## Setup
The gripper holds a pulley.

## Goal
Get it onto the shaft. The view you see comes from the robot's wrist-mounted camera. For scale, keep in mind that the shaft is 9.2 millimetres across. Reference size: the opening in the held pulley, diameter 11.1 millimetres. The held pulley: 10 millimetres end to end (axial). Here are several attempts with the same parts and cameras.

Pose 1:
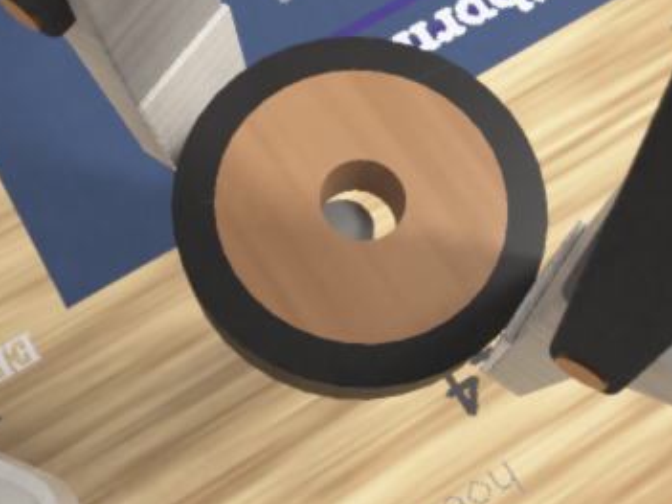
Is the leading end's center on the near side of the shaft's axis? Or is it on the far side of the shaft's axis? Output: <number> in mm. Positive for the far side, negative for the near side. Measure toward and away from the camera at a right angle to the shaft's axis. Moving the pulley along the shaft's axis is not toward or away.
-0.7
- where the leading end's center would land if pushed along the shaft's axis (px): [356, 233]
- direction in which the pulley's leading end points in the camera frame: [-0.08, 0.32, 0.94]

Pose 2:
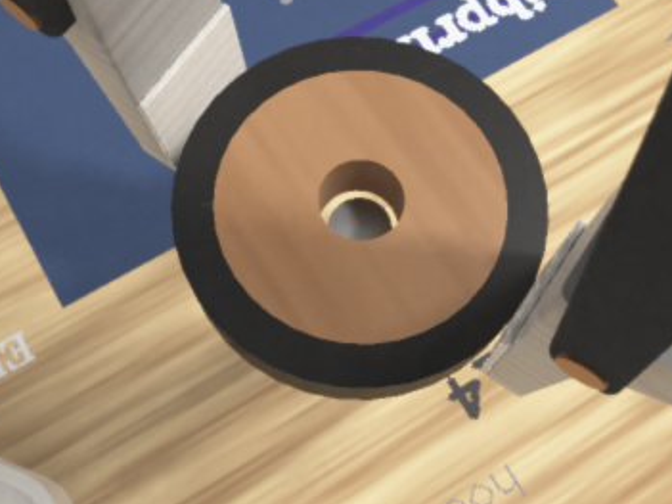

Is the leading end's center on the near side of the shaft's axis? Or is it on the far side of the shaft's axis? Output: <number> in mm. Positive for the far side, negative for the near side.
-0.7
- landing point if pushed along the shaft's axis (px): [357, 232]
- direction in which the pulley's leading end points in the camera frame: [-0.04, 0.32, 0.95]
